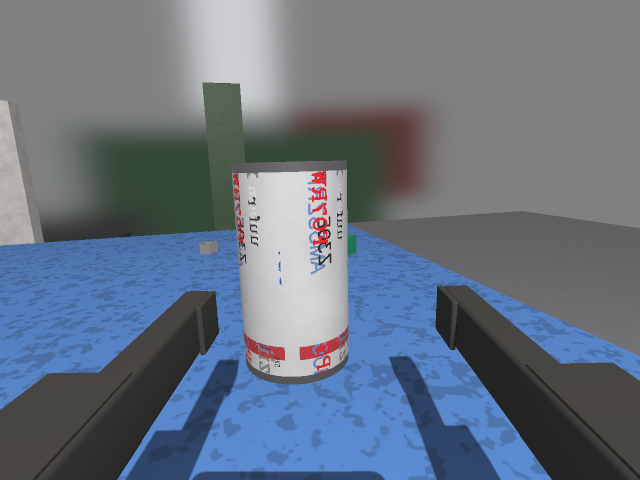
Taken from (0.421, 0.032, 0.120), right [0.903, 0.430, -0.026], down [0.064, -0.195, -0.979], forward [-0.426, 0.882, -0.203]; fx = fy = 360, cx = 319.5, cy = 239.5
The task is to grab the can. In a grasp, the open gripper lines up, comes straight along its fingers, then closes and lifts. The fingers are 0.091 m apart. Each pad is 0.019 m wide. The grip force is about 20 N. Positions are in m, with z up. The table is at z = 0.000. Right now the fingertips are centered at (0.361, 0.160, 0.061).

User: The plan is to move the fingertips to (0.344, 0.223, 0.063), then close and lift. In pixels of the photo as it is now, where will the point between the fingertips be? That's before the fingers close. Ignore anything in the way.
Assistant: (345, 263)

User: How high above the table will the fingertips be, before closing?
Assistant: 0.063 m

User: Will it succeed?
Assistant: No
